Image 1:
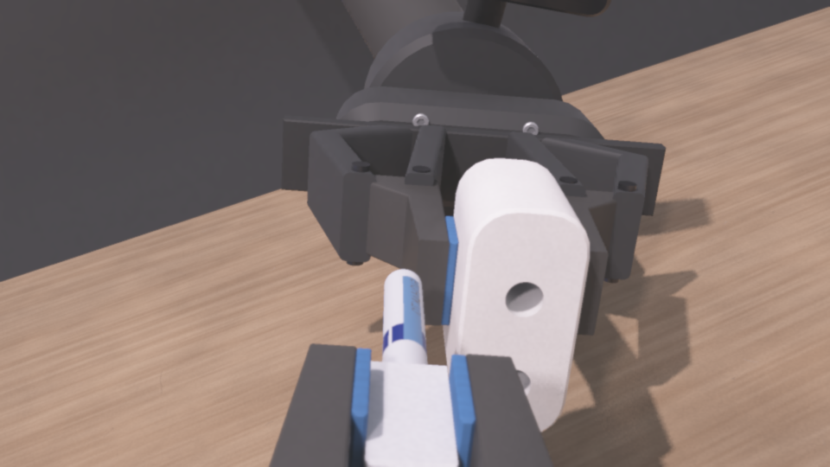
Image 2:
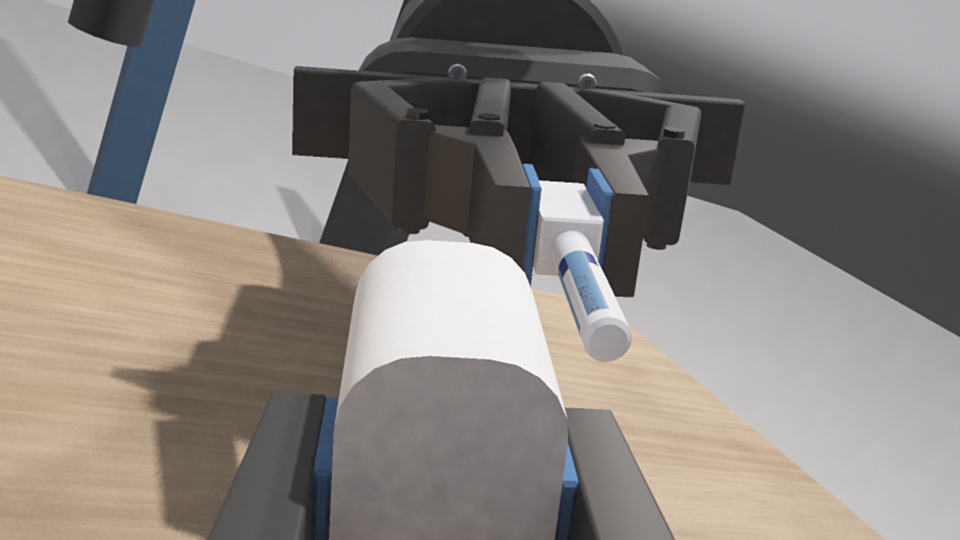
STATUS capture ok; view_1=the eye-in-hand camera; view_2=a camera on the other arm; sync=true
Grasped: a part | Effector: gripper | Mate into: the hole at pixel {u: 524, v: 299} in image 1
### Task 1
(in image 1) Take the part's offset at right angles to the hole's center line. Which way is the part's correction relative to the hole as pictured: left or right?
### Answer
Right
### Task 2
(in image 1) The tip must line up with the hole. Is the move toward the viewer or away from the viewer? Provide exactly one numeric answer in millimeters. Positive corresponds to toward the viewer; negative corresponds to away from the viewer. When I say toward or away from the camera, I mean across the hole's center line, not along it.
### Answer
-9.4
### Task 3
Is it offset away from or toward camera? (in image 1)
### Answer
Toward
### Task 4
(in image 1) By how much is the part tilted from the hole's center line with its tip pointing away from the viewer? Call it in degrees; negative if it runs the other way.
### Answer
0
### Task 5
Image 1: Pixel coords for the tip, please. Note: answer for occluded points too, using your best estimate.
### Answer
(403, 284)
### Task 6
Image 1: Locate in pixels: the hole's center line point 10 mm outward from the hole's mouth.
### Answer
(532, 323)
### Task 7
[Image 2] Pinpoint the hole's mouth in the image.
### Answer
(436, 368)
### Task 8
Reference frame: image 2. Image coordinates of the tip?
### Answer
(608, 342)
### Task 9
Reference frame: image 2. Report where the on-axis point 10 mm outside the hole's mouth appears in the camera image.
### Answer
(435, 336)
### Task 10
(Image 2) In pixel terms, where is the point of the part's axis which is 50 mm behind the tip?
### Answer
(560, 225)
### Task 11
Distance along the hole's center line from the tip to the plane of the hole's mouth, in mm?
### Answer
4.2 mm
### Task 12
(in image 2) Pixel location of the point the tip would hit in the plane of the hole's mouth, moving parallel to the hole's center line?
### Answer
(614, 355)
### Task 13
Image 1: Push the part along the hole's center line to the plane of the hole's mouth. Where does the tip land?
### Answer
(402, 275)
